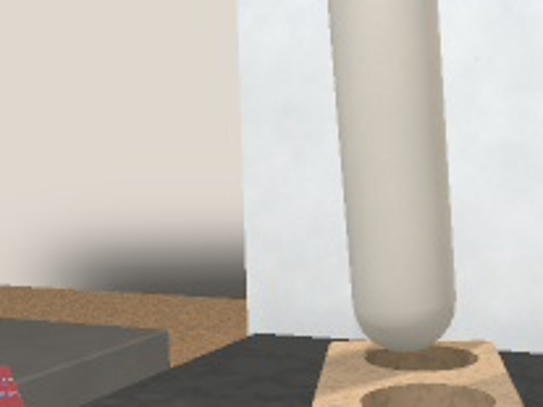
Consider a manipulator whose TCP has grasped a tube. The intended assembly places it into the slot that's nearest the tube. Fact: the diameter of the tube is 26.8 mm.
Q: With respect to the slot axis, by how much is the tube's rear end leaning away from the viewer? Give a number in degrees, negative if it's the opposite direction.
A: -1

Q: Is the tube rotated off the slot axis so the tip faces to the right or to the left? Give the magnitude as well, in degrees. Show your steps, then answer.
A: Tip at [407, 350]
50 mm back along its center line: [393, 155]
If it were straight, that would be at [407, 155]
The difference has a component of 13.6 px to the left
At about 3.99 px/mm, that's 13.6 / 3.99 = 3.4 mm
Its rear end leans asin(3.4 / 50) = 4° that way, so its tip points to the right
=> right, 4°

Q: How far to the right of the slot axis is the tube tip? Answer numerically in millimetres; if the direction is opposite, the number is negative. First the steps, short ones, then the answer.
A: Tip at [407, 350], slot at [421, 357]
Gap along the axis ≈ 1.2 mm
Pushed straight in, it lands at [407, 354]
Its miss has a component of 14.0 px to the left
Scale that way ≈ 3.86 px/mm
Offset = 14.0 / 3.86 = 3.6 mm
=> -3.6

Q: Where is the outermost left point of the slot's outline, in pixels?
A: [365, 357]

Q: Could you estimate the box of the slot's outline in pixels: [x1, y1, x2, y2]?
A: [365, 345, 478, 371]

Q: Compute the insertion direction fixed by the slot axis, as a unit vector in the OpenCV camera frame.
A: [0.00, 0.98, 0.19]

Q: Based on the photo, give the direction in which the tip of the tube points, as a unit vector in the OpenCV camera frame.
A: [0.07, 0.98, 0.20]
